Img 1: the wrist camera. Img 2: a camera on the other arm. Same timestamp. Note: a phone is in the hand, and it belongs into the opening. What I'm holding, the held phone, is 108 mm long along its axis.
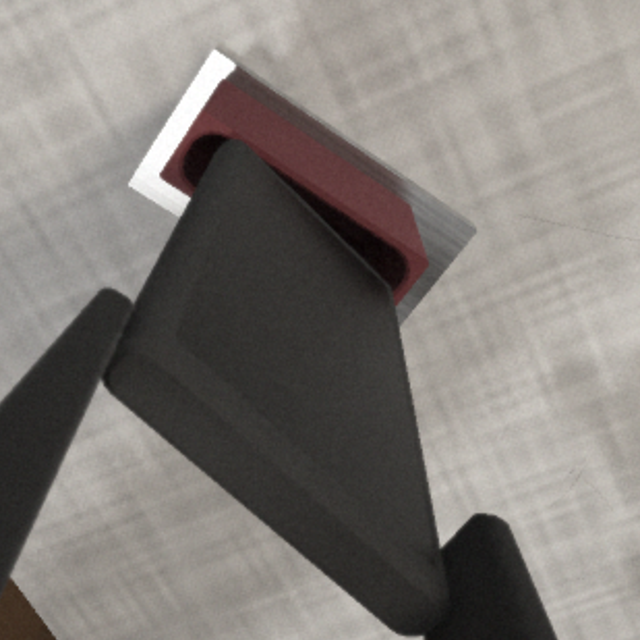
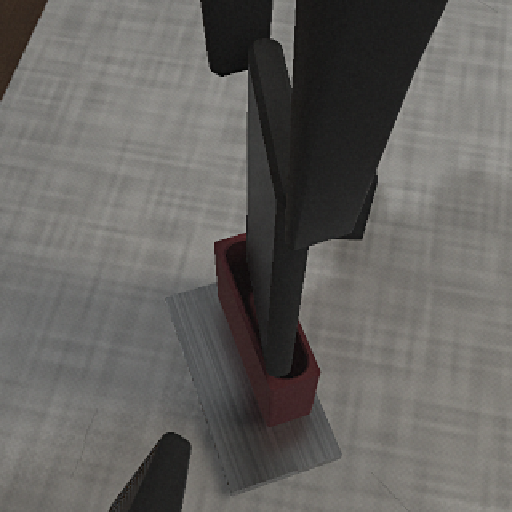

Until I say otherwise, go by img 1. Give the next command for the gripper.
Twist the phone 11.1° anticlockwise, as seen from its tail end. Shift the phone 2.4 mm to the left. Then guide it straight in.

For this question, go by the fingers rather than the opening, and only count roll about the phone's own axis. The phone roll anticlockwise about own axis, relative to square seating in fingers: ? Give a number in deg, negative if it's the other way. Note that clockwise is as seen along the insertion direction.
-11.1
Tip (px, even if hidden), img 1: (305, 226)
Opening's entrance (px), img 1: (296, 220)
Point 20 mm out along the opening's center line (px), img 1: (294, 249)
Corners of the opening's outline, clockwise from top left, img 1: (205, 124), (416, 264), (381, 308), (172, 174)
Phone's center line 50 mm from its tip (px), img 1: (299, 311)
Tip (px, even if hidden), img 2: (267, 310)
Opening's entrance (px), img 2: (265, 305)
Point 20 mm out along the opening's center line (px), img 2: (266, 280)
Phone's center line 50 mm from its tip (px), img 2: (272, 238)
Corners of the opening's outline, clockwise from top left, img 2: (221, 245), (256, 235), (312, 370), (275, 382)
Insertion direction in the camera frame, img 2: [-0.02, 0.43, 0.90]
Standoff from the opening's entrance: 0.7 mm
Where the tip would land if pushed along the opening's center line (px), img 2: (267, 311)
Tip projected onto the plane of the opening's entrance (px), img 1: (305, 226)

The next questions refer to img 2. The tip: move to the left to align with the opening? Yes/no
Yes

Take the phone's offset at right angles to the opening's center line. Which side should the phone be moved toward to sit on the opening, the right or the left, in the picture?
left
